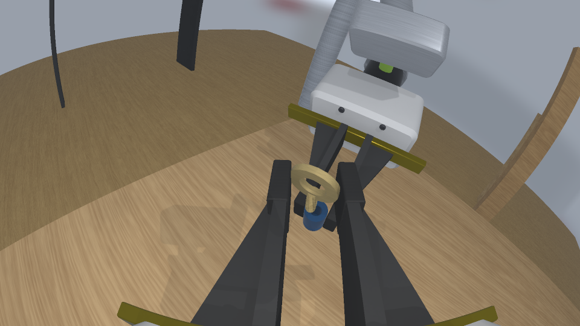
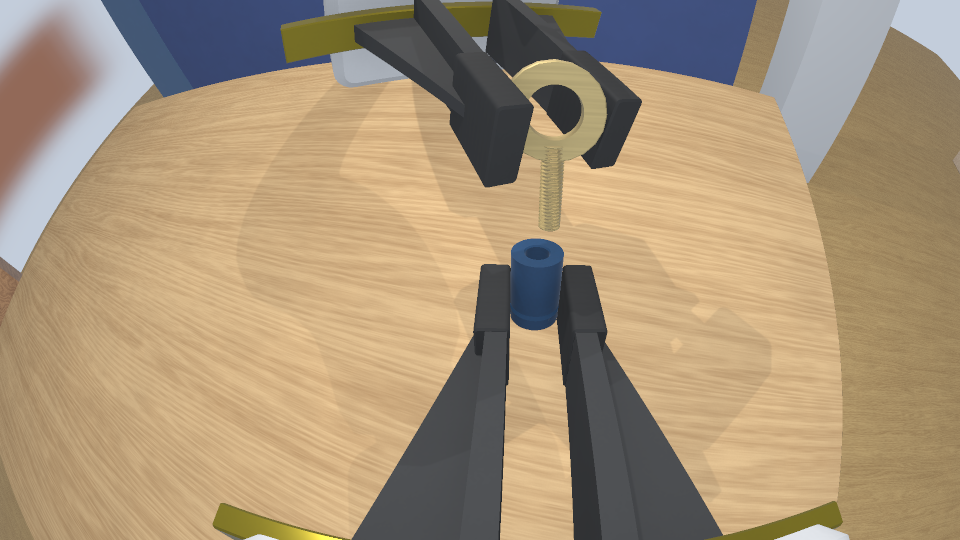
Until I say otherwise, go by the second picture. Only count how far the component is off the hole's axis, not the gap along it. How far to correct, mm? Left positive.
2.7 mm
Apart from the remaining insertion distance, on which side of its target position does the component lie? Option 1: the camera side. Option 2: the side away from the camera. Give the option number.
2
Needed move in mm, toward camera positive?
2.8 mm
